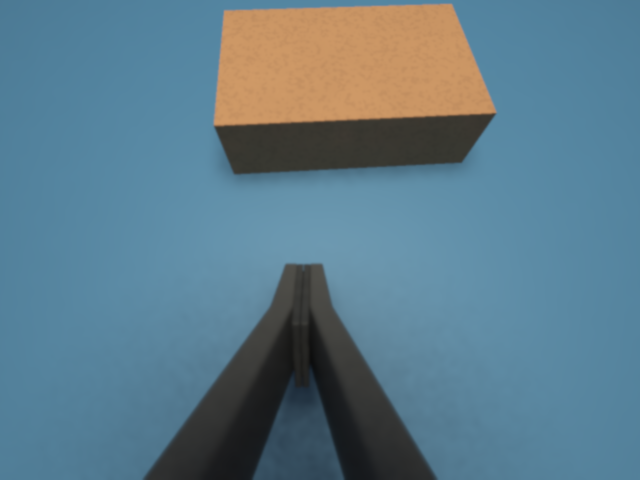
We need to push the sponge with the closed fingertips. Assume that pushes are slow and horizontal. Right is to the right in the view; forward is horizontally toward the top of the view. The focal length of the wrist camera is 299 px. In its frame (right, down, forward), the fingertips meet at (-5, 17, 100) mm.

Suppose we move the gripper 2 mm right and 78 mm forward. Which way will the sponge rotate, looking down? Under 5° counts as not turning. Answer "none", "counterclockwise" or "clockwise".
clockwise

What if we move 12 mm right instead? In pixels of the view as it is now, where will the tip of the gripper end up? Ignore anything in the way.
(340, 292)

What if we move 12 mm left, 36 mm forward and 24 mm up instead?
(264, 159)
